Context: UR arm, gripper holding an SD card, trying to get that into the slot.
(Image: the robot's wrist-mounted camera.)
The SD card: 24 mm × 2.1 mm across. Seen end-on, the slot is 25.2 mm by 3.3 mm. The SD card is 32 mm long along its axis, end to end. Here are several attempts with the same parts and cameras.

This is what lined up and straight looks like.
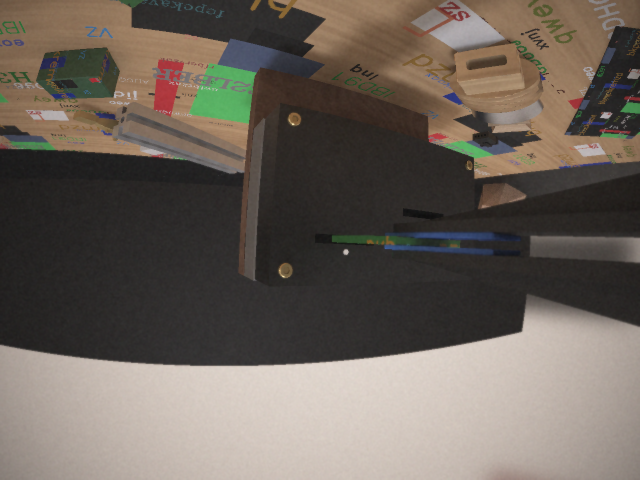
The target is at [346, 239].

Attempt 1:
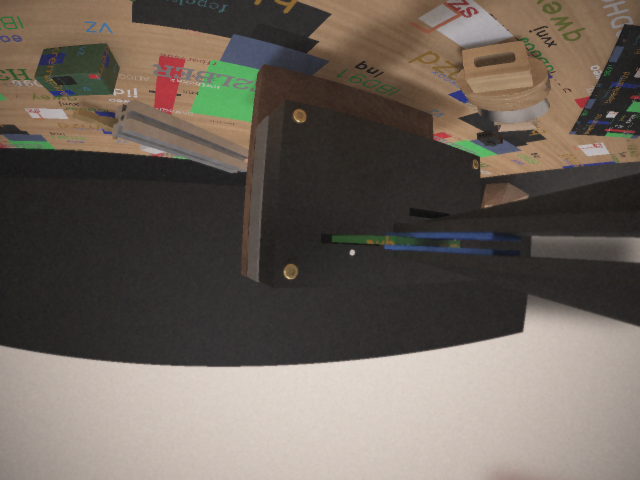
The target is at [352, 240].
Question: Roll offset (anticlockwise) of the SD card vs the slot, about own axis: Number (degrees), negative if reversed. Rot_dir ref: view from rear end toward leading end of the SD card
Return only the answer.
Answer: 0.0

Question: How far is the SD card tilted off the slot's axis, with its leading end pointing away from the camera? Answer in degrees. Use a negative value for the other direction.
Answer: 0.0

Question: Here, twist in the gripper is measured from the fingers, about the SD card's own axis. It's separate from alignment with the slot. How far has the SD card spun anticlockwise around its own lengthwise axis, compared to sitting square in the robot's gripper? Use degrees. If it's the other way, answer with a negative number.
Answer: 0.0

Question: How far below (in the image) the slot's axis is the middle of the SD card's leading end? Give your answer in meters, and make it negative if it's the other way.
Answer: 0.000
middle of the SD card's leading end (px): [362, 240]
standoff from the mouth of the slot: 0.007 m

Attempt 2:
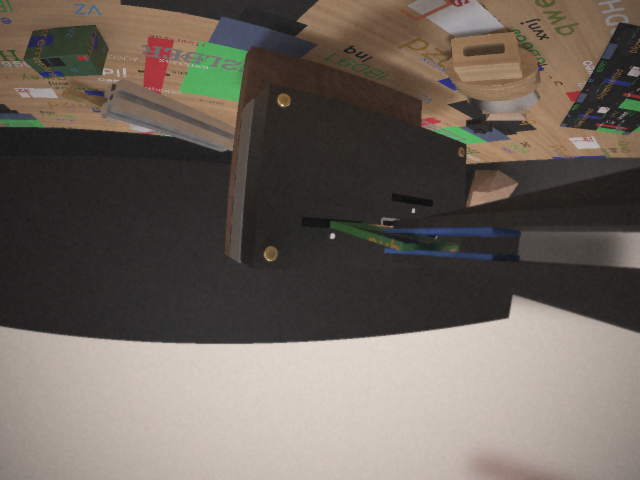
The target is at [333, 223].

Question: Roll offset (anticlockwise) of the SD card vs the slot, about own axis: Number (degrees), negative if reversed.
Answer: -0.3

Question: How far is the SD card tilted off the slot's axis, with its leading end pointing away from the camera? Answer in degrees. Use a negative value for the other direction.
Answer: -3.4

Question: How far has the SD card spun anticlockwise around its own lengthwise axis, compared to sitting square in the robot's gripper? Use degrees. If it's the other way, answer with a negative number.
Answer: 0.5

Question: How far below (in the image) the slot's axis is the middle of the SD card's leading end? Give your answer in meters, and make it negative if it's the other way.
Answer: 0.000
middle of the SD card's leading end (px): [359, 226]
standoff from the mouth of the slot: 0.013 m

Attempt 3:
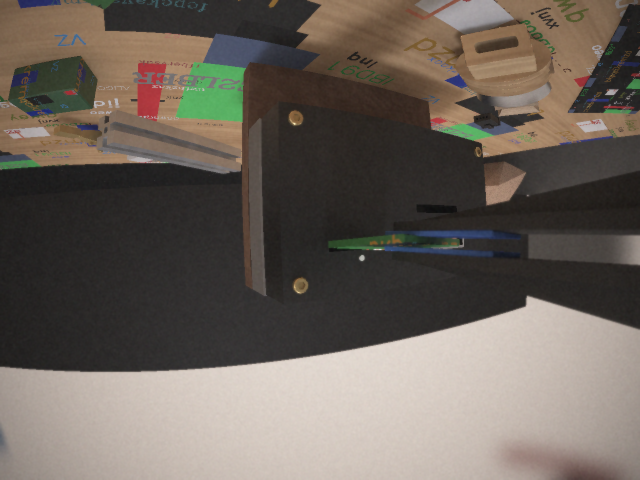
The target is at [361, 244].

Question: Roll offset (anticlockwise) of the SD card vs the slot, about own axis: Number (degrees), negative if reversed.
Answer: -5.2

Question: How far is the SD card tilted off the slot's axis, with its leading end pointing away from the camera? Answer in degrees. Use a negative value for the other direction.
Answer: -4.9

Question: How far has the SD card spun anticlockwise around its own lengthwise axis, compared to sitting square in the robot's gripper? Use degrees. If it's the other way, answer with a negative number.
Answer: -0.2

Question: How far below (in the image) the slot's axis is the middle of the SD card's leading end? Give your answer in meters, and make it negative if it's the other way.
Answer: 0.000
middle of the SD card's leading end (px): [358, 245]
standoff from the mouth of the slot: 0.001 m

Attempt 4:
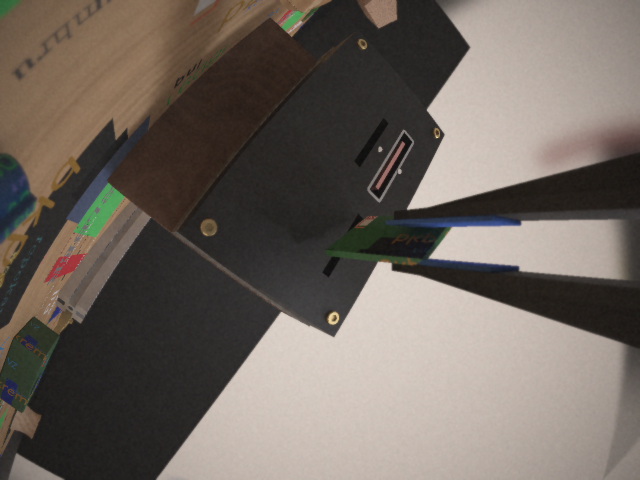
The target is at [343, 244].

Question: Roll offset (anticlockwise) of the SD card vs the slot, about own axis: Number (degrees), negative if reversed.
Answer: -26.5

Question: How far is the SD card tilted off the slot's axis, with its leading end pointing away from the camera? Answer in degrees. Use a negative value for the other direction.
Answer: -15.2

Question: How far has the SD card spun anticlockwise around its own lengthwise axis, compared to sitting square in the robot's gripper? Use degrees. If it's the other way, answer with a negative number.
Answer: 30.2

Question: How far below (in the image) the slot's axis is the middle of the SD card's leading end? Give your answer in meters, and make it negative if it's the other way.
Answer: -0.004
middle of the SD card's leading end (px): [348, 234]
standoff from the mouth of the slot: 0.008 m

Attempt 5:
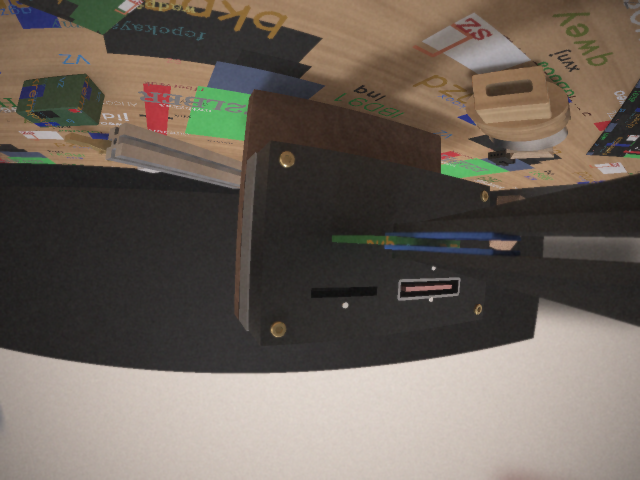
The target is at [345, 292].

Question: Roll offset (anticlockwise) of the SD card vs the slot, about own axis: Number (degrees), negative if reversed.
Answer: 0.0

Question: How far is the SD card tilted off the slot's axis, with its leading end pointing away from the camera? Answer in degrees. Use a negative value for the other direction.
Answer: -2.0

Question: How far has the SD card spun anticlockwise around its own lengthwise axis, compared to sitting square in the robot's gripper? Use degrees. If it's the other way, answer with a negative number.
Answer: 0.0

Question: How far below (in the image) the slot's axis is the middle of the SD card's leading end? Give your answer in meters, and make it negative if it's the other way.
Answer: -0.018
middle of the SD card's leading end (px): [362, 240]
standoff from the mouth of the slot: 0.001 m

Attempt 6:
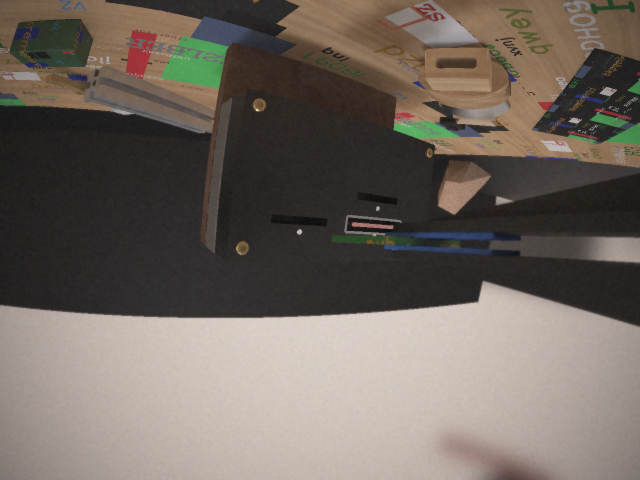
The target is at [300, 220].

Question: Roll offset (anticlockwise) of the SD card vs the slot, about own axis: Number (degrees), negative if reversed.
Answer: -0.3

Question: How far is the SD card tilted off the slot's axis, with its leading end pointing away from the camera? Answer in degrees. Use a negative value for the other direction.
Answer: 7.9

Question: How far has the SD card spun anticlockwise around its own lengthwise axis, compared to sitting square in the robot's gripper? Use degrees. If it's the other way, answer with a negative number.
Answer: 0.0

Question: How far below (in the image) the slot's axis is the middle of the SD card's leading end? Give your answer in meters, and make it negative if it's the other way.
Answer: 0.001
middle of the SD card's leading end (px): [362, 240]
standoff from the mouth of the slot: 0.028 m

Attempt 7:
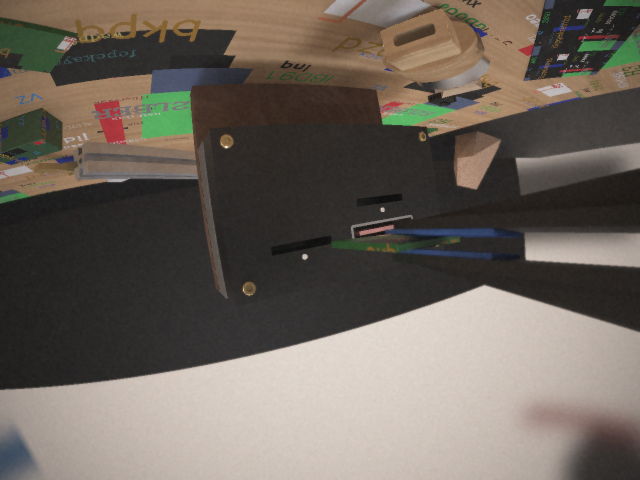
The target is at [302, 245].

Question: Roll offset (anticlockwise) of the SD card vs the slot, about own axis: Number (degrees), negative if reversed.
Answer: -4.0

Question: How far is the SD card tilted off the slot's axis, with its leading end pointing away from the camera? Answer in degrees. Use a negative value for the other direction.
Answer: 0.0

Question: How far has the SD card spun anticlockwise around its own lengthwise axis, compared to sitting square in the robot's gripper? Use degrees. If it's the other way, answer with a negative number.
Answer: 8.6

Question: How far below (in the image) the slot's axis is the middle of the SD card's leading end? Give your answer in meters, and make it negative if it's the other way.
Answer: -0.003
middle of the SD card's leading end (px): [362, 240]
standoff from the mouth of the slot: 0.021 m
